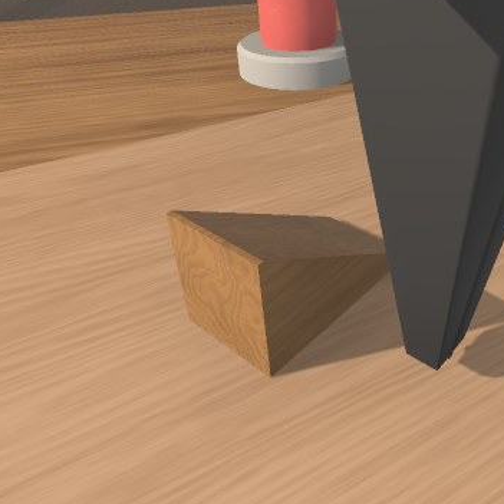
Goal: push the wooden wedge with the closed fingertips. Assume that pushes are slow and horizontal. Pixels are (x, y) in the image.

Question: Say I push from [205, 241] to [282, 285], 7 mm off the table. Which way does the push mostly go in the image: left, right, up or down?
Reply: right

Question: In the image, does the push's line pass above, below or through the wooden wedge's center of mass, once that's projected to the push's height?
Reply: Through it

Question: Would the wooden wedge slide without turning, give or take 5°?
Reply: Yes
